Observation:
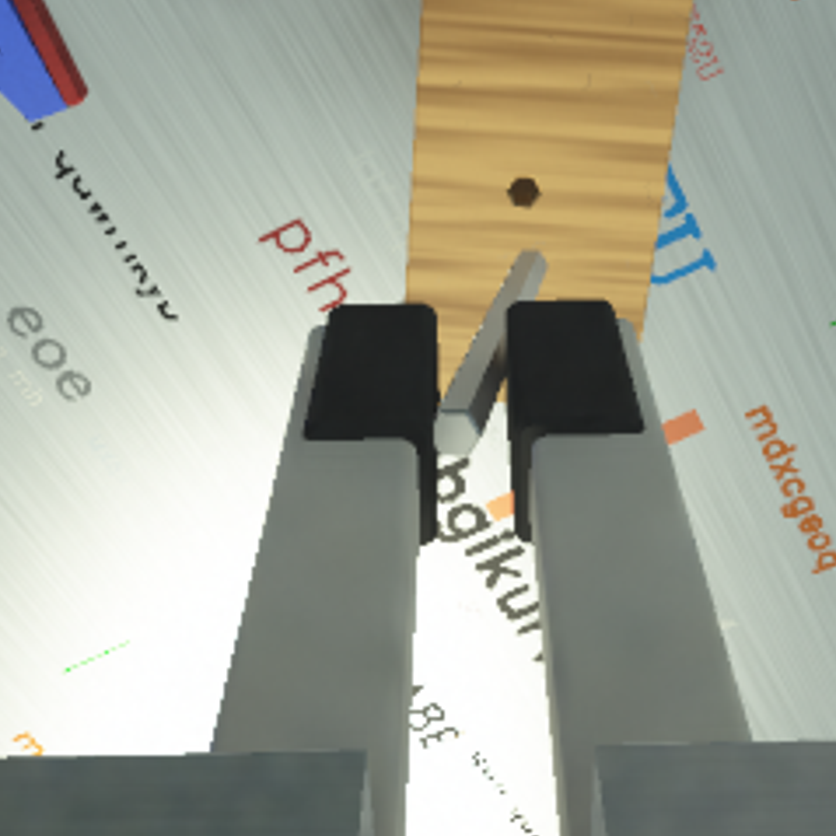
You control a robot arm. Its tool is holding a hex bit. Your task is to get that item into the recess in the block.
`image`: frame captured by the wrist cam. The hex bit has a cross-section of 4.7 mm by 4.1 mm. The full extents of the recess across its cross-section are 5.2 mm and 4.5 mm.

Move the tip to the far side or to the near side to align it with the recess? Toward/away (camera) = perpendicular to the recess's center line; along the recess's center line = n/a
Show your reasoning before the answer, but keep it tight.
Tip at x=530, y=264, recess at x=524, y=191
Gap along the axis ≈ 37.1 mm
Pushed straight in, it lands at x=517, y=179
Its miss has a component of 13.0 px to the near side
Scale that way ≈ 6.04 px/mm
Offset = 13.0 / 6.04 = 2.2 mm
So: Far side
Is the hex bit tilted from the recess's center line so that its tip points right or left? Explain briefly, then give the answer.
Tip at x=530, y=264
50 mm back along its center line: x=475, y=385
If it were straight, that would be at x=560, y=465
The difference has a component of 71.3 px left
At about 11.13 px/mm, that's 71.3 / 11.13 = 6.4 mm
Its rear end leans asin(6.4 / 50) = 7° that way, so its tip points right
So: Right
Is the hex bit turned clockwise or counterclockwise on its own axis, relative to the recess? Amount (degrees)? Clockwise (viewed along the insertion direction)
Can't tell exactly from this view: probably between 11 deg clockwise and 18 deg counterclockwise. I'd look again from closer, or from another side.
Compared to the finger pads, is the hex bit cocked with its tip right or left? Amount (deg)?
Right, 9 deg
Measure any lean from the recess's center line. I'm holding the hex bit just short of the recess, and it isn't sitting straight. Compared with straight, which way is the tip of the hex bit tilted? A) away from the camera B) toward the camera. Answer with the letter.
A
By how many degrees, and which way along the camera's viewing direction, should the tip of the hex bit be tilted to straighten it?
10° toward the camera
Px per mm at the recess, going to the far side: 6.0
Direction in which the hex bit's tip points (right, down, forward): [0.15, -0.28, 0.95]
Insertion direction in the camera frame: [0.00, -0.43, 0.90]
